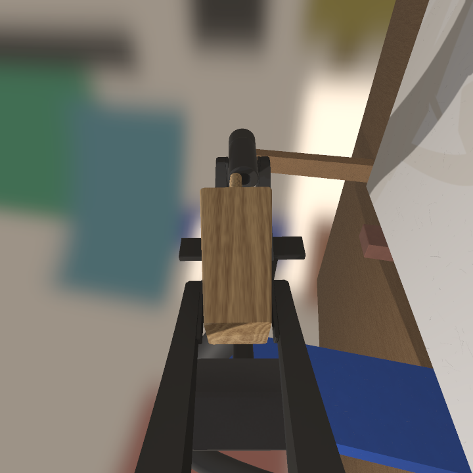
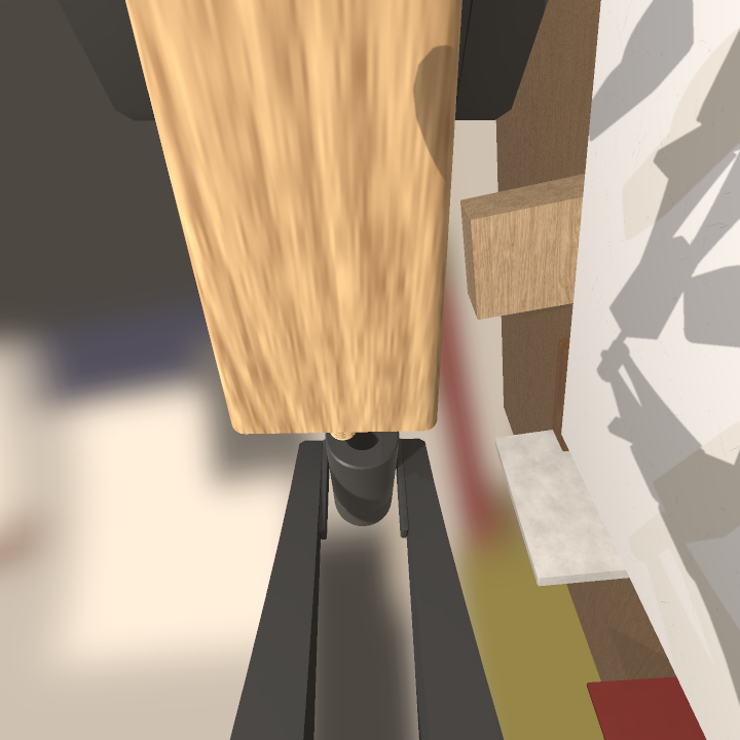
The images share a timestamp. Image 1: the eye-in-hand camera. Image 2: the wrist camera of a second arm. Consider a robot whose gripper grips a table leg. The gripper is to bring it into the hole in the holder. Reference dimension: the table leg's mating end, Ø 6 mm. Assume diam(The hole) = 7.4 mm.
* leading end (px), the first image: (235, 177)
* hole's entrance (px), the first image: (243, 179)
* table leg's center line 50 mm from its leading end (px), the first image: (236, 262)
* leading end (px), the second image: (343, 428)
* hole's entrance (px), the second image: (362, 433)
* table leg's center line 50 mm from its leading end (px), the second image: (324, 201)
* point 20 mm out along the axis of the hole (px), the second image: (361, 374)
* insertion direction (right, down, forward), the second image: [-0.01, 0.62, 0.79]
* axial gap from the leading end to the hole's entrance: 0.1 mm
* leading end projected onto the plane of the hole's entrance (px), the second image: (343, 428)
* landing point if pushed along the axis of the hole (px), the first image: (235, 177)
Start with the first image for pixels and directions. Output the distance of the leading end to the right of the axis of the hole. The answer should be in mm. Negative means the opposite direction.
-3.8
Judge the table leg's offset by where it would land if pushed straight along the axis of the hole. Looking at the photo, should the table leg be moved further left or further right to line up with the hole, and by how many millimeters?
Further right, 3.8 mm
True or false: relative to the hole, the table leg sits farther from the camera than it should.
False
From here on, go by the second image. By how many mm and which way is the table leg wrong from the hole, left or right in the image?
3.8 mm left
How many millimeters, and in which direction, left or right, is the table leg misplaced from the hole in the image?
3.8 mm, left
